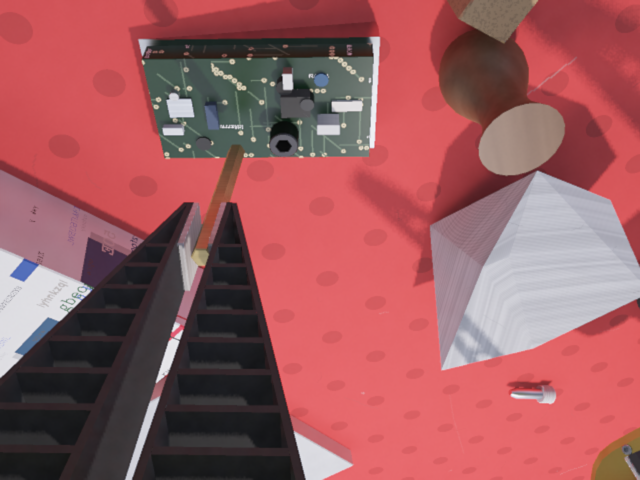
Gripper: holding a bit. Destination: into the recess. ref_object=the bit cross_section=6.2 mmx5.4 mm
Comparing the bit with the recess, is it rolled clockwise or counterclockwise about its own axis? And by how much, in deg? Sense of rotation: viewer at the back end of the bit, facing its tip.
0°

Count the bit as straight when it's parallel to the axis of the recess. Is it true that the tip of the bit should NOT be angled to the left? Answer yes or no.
no

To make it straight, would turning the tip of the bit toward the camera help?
Yes

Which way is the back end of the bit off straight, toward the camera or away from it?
Toward the camera, by 13°.

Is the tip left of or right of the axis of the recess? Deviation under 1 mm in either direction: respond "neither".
left

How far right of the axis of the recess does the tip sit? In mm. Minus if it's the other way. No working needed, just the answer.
-17

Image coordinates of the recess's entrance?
(283, 146)

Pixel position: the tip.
(236, 150)

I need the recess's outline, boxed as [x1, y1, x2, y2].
[275, 140, 291, 152]

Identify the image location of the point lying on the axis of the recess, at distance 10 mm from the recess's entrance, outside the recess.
(282, 162)

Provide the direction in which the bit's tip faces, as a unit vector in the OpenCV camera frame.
[0.02, -0.51, 0.86]

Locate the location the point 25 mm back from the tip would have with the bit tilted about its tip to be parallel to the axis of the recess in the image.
(229, 195)

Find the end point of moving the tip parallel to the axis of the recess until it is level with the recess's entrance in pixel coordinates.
(238, 143)

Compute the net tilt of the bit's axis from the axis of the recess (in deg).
14
